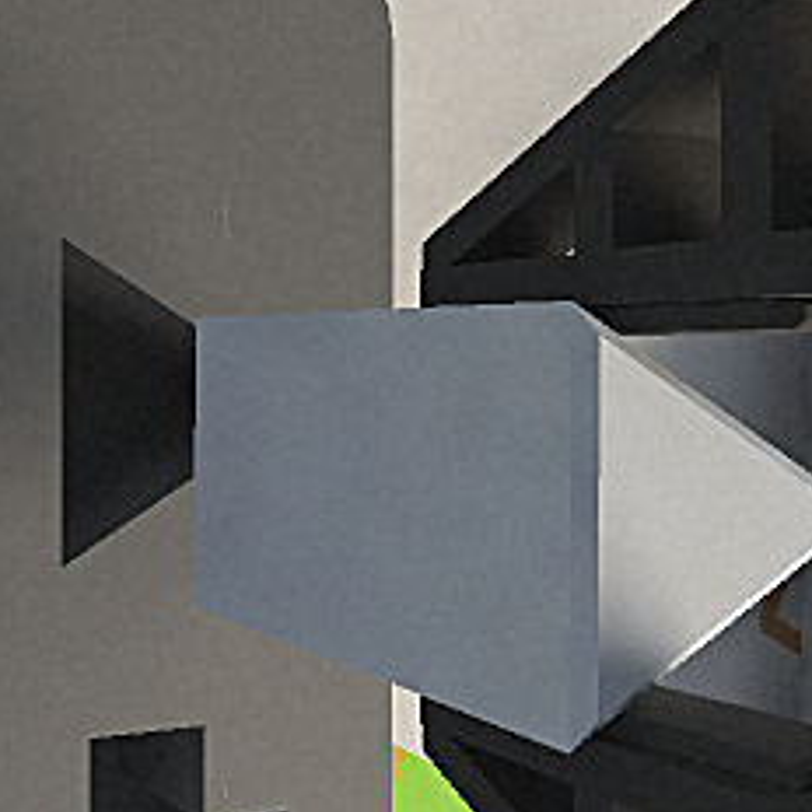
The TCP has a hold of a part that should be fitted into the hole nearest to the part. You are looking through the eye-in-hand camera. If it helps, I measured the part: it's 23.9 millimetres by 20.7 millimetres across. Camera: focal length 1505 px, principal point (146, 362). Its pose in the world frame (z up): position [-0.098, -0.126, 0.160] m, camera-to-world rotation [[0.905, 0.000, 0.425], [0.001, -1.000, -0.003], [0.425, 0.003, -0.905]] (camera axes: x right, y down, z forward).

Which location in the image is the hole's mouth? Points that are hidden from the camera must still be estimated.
(148, 401)
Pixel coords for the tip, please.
(264, 458)
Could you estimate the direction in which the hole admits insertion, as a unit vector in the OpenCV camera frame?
[-0.43, 0.00, 0.91]
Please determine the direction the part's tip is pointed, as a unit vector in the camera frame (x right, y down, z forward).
[-0.37, -0.01, 0.93]
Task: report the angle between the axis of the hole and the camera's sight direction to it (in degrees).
25
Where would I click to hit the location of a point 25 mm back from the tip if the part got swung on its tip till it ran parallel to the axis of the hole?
(440, 480)
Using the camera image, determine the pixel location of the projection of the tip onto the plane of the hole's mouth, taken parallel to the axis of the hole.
(205, 451)
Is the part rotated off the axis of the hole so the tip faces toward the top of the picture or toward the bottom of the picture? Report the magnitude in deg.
1° up
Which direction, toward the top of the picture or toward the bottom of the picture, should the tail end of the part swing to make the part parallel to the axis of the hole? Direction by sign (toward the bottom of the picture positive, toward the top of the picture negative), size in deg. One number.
-1
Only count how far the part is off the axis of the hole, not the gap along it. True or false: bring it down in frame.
False
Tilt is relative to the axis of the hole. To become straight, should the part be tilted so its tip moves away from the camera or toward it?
It should be tilted so its tip moves toward the camera.
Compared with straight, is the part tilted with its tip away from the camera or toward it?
It's tilted with its tip away from the camera.
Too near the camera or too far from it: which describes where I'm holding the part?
Too far from it.
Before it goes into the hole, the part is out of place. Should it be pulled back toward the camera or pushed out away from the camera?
Pulled back
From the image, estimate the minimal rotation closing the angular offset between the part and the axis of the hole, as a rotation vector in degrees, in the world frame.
[0, 3, 0]
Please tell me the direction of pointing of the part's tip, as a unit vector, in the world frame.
[0.06, 0.01, -1.00]
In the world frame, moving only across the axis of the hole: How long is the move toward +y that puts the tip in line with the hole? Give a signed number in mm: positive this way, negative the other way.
4.7
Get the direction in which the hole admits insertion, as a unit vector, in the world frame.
[0.00, 0.00, -1.00]
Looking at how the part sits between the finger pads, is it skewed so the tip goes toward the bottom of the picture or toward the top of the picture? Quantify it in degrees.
1° up
